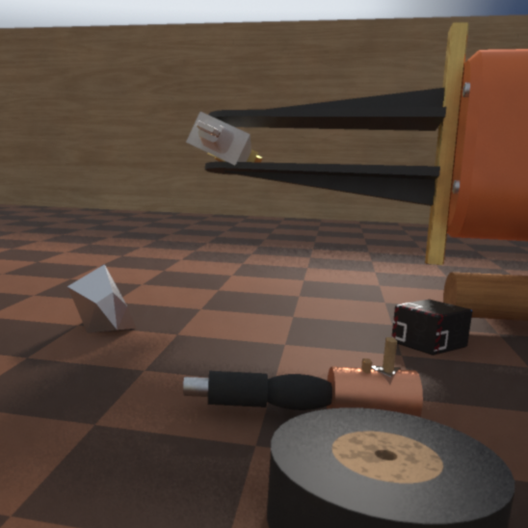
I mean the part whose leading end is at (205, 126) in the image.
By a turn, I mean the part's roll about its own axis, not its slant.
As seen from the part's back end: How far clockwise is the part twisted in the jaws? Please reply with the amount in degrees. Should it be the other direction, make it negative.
-23

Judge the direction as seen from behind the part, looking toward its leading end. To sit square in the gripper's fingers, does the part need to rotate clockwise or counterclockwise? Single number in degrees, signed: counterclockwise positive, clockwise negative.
-23
